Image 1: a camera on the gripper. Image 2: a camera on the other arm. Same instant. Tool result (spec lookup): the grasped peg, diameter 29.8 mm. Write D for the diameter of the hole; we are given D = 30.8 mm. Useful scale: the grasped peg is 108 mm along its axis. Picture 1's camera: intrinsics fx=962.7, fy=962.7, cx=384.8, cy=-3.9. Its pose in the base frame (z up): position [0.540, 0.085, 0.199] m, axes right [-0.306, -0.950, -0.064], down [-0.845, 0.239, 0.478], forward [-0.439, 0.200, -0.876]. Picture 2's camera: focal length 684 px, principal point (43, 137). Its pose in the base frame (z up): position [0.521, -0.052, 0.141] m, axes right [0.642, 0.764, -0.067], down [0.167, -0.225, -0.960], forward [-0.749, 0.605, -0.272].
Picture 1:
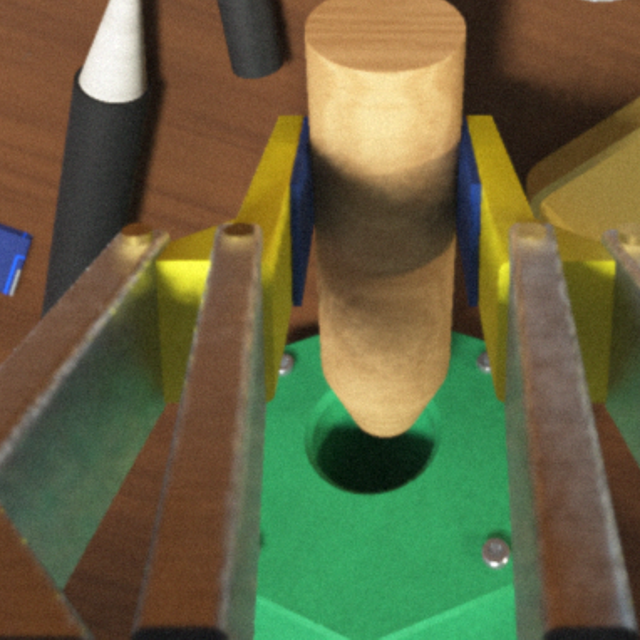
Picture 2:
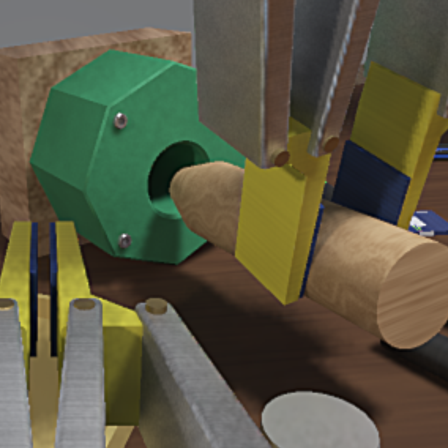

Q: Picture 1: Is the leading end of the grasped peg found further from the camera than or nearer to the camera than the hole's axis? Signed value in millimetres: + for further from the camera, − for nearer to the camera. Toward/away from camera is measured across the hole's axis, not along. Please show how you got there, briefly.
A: Picture 1: leading end at (385, 405), hole at (373, 430)
Picture 2: leading end at (187, 187), hole at (179, 180)
Let g be the gap along the axis, d the offset away from picture 1's camera, and s the offset to the right in picture 1
s ≈ 3.8 mm
In picture 1 it looks 4.9 mm out along the axis: 0.61 g + 0.79 d - 0.01 s = 4.9
In picture 2 it looks 1.3 mm across the axis (down is positive): 0.75 d + 0.66 s = 1.3
Solving: g = 10.2 mm, d = -1.6 mm
So: -1.6
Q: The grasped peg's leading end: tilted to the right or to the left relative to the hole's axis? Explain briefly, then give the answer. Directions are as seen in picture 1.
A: Leading end at (385, 405)
50 mm back along its center line: (385, 255)
If it were straight, that would be at (364, 249)
The difference has a component of 20.0 px to the right
At about 4.63 px/mm, that's 20.0 / 4.63 = 4.3 mm
Its tail end leans asin(4.3 / 50) = 5° that way, so its leading end points to the left
So: left
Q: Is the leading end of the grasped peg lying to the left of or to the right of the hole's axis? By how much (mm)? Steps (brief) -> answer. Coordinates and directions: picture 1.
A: Leading end at (385, 405), hole at (373, 430)
Gap along the axis ≈ 10.2 mm
Pushed straight in, it lands at (389, 433)
Its miss has a component of 15.6 px to the right
Scale that way ≈ 4.06 px/mm
Offset = 15.6 / 4.06 = 3.8 mm
So: right, 3.8 mm
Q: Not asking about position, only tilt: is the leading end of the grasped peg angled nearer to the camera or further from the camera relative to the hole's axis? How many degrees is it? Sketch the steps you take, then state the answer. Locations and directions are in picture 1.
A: If it were straight, the grasped peg would be seen about 39° from end-on
It's seen about 37° from end-on
Its tail end leans 39 - 37 = 2° nearer to the camera, so its leading end points further from the camera
So: further, 2°
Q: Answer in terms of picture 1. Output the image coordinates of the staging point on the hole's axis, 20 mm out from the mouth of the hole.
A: (364, 374)
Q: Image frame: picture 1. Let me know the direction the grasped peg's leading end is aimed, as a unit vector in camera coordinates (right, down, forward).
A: [0.00, 0.86, 0.51]
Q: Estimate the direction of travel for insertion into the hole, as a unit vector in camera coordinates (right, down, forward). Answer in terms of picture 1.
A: [0.09, 0.88, 0.47]
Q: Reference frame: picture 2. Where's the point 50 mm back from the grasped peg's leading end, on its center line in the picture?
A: (270, 226)
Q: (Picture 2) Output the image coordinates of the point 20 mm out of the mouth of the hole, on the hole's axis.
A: (211, 193)
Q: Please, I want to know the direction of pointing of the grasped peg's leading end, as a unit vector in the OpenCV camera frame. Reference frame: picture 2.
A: [-0.37, -0.20, 0.91]
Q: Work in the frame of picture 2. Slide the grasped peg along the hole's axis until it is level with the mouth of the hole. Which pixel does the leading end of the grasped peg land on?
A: (171, 180)
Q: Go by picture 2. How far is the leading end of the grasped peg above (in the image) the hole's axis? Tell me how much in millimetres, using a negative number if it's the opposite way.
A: -1.3
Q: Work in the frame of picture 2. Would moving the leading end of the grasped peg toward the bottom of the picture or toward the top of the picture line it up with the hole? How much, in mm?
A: up, 1.3 mm
